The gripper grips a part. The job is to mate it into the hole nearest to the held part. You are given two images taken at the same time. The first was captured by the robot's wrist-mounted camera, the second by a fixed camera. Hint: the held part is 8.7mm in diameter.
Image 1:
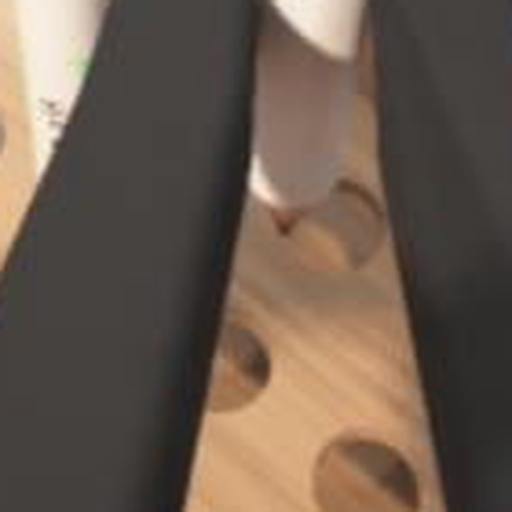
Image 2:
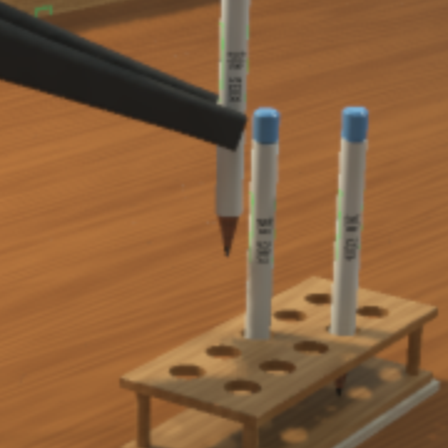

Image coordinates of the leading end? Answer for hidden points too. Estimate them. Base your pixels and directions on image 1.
(283, 232)

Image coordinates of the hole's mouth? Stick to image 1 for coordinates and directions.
(219, 359)

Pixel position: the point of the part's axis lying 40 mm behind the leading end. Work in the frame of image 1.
(311, 22)

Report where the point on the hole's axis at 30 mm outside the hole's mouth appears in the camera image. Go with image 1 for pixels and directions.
(227, 251)

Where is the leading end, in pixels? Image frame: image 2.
(227, 256)

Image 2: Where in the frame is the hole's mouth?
(223, 352)

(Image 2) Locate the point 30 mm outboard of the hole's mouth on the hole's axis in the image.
(226, 267)

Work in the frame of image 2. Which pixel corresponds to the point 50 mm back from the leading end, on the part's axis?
(232, 105)

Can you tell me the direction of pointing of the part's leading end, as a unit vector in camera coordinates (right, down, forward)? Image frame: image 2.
[-0.05, 0.91, 0.41]

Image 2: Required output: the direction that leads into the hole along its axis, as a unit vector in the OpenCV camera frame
[-0.05, 0.91, 0.41]

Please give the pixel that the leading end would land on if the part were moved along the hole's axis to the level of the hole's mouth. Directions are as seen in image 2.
(223, 358)

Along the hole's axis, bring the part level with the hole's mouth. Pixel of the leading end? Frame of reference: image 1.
(265, 363)
